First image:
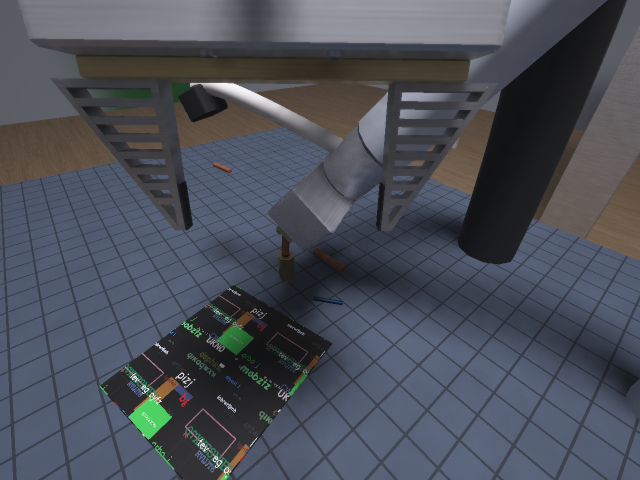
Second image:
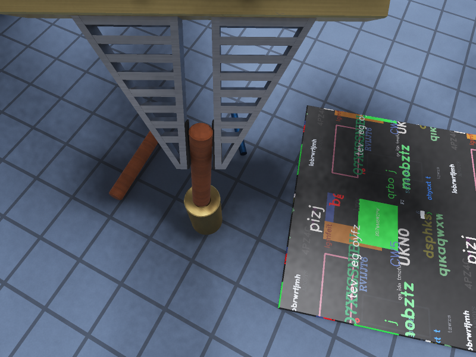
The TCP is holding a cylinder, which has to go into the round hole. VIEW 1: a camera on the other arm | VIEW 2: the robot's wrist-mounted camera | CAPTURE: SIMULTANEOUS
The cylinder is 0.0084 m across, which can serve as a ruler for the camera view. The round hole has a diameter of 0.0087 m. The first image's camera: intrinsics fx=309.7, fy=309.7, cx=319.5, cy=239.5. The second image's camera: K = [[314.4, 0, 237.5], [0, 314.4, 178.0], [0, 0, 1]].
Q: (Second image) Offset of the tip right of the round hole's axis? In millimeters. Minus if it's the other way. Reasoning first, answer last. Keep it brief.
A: Tip at [201, 199], round hole at [202, 199]
Gap along the axis ≈ 2.0 mm
Pushed straight in, it lands at [201, 201]
Its miss has a component of 0.8 px left
Scale that way ≈ 2.07 px/mm
Offset = 0.8 / 2.07 = 0.4 mm
Answer: -0.4
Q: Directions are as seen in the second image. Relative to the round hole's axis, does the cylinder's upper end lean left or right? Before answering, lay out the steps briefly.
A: Tip at [201, 199]
30 mm back along its center line: [201, 163]
If it were straight, that would be at [194, 171]
The difference has a component of 8.3 px right
At about 2.53 px/mm, that's 8.3 / 2.53 = 3.3 mm
Its upper end leans asin(3.3 / 30) = 6° that way, so its tip points left
Answer: right
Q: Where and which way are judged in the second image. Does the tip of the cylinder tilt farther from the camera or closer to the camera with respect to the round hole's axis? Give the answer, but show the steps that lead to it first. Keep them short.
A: If it were straight, the cylinder would be seen about 22° from end-on
It's seen about 29° from end-on
Its upper end leans 29 - 22 = 7° farther from the camera, so its tip points closer to the camera
Answer: closer
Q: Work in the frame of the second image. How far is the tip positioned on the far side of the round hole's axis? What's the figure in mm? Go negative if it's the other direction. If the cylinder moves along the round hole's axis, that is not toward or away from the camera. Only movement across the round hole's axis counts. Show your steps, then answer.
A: The second image: tip at [201, 199], round hole at [202, 199]
The first image: tip at [285, 253], round hole at [285, 254]
Let g be the gap along the axis, d the offset away from the second image's camera, and s the offset to the right in the second image
s ≈ -0.4 mm
In the second image it looks -0.1 mm out along the axis: 0.38 g + 0.93 d = -0.1
In the first image it looks 2.0 mm out along the axis: 0.78 g - 0.16 d - 0.6 s = 2.0
Solving: g = 2.1 mm, d = -0.9 mm
Answer: -0.9
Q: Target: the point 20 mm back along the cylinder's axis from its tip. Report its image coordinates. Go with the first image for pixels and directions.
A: [285, 240]
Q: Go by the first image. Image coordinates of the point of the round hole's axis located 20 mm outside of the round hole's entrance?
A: [285, 240]
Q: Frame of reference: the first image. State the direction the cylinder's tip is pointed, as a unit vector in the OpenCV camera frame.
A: [-0.11, 0.73, 0.68]
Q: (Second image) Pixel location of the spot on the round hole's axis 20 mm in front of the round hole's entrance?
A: [198, 182]
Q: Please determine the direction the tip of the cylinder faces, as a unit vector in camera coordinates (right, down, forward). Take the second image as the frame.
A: [-0.09, 0.54, 0.83]
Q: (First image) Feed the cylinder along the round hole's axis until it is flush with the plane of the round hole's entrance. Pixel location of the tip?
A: [285, 254]
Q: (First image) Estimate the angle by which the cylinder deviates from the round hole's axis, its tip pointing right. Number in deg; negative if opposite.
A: -4
